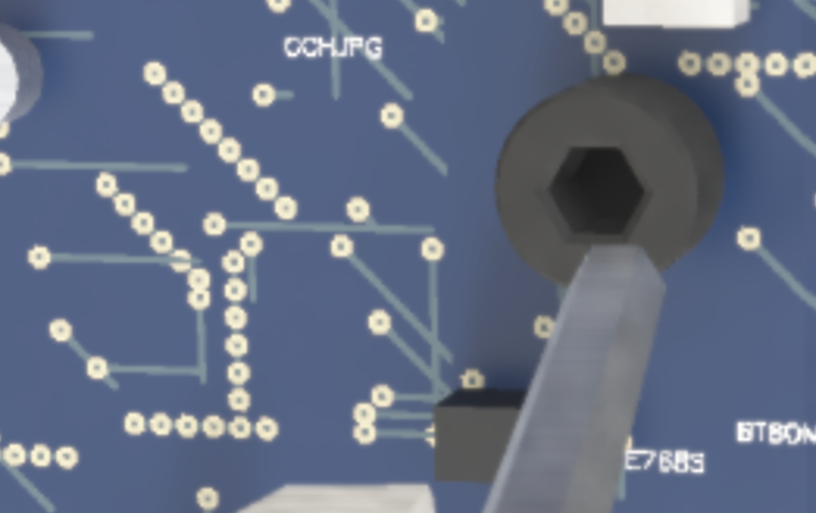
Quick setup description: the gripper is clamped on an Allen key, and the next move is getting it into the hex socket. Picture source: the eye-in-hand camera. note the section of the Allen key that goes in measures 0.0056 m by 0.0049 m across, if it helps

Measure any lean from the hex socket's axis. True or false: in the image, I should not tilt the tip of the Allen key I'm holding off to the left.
True

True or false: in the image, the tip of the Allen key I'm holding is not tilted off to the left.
False

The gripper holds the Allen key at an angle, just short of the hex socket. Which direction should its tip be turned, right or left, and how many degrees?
Right, 10 degrees

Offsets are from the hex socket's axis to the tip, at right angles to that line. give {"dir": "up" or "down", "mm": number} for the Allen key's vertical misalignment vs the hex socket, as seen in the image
{"dir": "down", "mm": 4.4}

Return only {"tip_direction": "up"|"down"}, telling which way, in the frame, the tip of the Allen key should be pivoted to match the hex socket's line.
{"tip_direction": "down"}

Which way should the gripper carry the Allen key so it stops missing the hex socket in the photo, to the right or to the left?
It should carry it to the left.

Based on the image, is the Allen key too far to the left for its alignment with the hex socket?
No
